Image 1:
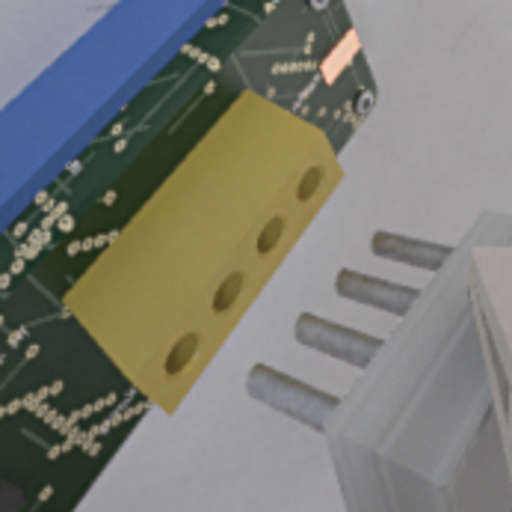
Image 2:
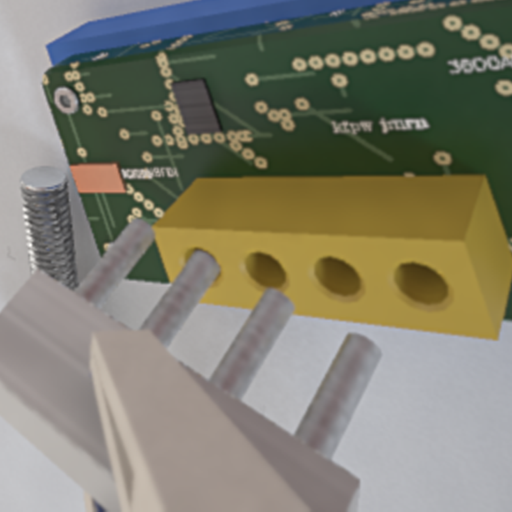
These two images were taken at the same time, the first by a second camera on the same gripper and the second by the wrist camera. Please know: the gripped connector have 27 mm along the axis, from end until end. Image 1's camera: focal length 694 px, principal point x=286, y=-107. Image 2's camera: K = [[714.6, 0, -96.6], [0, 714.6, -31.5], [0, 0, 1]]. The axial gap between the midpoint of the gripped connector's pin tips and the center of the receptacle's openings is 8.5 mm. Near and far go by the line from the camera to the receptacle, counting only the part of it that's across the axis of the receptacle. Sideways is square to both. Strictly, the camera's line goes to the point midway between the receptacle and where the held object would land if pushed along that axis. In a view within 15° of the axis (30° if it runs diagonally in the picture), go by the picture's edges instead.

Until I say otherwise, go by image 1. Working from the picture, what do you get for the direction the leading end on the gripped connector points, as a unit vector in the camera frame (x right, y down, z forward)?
[-0.73, 0.14, 0.67]

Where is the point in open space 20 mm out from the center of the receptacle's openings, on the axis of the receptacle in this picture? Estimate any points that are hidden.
x=383, y=370

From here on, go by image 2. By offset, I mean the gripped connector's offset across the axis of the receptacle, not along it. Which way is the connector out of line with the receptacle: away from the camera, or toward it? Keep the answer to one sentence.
It is out of line toward the camera.

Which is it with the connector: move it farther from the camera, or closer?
Move it farther from the camera, 1.6 mm.

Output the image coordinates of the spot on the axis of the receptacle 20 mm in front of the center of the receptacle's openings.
x=233, y=384

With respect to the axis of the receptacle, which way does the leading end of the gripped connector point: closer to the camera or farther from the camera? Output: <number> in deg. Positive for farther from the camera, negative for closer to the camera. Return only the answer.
-19

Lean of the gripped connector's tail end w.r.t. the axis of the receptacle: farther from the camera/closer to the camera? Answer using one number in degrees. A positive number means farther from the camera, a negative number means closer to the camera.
19

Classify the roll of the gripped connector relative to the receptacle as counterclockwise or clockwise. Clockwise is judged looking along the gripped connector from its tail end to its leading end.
Clockwise

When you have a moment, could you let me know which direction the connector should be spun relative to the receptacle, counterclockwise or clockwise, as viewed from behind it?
Counterclockwise

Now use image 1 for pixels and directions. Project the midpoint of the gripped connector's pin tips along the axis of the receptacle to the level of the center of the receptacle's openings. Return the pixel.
x=273, y=265

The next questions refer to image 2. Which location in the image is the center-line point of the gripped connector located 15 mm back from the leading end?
x=170, y=388

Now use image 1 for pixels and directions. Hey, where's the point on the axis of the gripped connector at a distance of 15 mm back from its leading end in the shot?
x=432, y=341

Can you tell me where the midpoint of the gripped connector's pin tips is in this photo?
x=323, y=304

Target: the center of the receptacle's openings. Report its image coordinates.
x=252, y=265

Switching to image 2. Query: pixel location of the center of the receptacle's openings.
x=298, y=275

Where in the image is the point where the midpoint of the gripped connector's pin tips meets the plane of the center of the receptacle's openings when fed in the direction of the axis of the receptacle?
x=268, y=242

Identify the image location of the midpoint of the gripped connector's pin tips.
x=241, y=280
